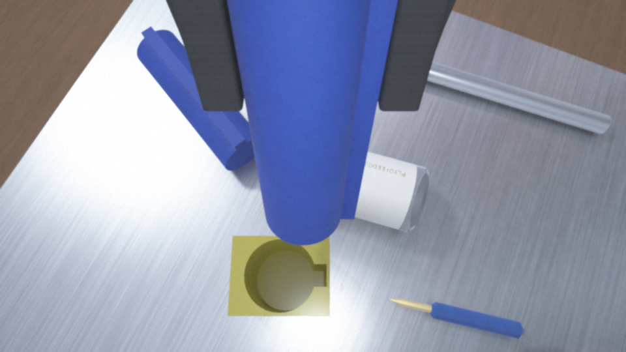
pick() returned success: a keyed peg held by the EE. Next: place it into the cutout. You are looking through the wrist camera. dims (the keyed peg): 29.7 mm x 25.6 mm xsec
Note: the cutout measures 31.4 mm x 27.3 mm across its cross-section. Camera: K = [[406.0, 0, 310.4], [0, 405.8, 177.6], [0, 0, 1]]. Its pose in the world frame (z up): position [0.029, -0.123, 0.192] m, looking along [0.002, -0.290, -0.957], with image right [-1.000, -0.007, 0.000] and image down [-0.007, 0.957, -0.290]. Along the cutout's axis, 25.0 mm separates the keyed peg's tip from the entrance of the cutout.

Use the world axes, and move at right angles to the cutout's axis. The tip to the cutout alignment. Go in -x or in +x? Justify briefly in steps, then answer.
Move right ≈ -9.2 mm, along [-1.00, -0.01, 0.00]
Move down in the image ≈ 19.6 mm, along [-0.01, 1.00, 0.00]
x: -9.2 × -1.0 + 19.6 × -0.01 = 9.0 mm
=> +x
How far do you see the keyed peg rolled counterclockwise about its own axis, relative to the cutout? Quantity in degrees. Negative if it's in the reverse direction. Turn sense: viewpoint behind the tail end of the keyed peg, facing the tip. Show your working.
Across its tip, its midline runs from (258, 210) to (347, 210)
Matched to the cutout, that would run from (259, 210) to (347, 210)
So it's rolled about 0°
=> 0
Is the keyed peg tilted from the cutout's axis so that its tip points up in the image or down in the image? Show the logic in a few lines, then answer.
Tip at (303, 210)
50 mm back along its center line: (301, 103)
If it were straight, that would be at (299, 161)
The difference has a component of 61.9 px up in the image
At about 4.11 px/mm, that's 61.9 / 4.11 = 15.1 mm
Its tail end leans asin(15.1 / 50) = 18° that way, so its tip points down in the image
=> down
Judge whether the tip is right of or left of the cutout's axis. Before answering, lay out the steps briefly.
Tip at (303, 210), cutout at (280, 275)
Gap along the axis ≈ 25.0 mm
Pushed straight in, it lands at (304, 223)
Its miss has a component of 23.8 px right
Scale that way ≈ 2.59 px/mm
Offset = 23.8 / 2.59 = 9.2 mm
=> right
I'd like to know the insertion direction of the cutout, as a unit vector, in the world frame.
[0.00, 0.00, -1.00]
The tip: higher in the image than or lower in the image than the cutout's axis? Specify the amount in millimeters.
higher, 19.6 mm
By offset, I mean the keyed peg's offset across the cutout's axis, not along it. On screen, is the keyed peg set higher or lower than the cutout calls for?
higher
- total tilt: 18°
